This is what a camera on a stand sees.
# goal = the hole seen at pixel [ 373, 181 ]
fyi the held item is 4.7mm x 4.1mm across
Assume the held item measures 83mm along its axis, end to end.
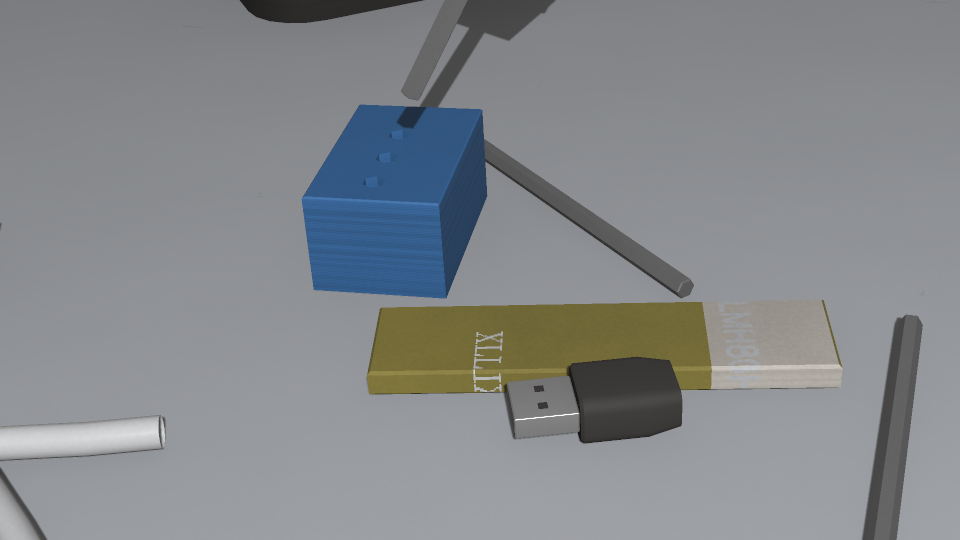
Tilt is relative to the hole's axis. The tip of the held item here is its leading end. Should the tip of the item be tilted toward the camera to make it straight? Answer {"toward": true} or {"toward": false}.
{"toward": true}
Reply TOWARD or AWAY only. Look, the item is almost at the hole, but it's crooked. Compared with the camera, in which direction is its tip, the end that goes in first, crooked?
AWAY
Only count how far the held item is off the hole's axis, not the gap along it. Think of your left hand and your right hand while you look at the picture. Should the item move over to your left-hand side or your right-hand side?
It should move over to the left-hand side.
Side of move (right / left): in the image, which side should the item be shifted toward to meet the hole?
Left
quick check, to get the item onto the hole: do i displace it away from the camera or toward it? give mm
away from the camera, 2.1 mm
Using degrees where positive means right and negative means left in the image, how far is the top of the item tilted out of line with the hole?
27°
